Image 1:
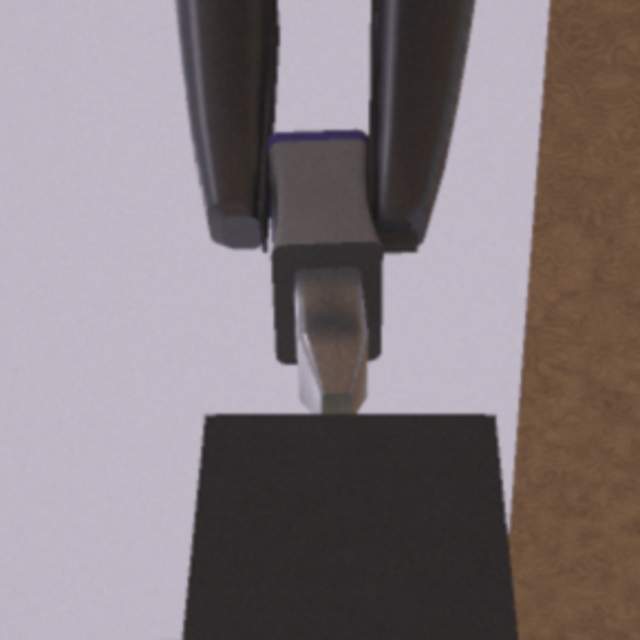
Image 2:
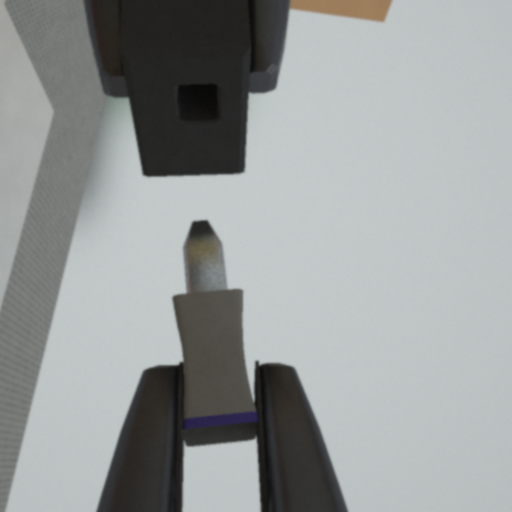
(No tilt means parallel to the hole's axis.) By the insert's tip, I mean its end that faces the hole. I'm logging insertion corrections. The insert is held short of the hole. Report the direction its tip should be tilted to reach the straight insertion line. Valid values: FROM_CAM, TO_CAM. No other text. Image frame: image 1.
FROM_CAM

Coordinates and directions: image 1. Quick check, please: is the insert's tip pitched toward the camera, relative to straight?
Yes

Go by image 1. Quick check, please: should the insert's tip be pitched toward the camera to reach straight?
No

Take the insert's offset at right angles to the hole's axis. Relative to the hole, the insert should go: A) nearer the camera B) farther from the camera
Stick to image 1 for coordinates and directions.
A

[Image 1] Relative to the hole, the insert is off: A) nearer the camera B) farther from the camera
B

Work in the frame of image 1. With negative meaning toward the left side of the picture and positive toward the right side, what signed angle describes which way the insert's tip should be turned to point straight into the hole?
-4°

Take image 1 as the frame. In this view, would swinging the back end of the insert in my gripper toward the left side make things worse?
Yes
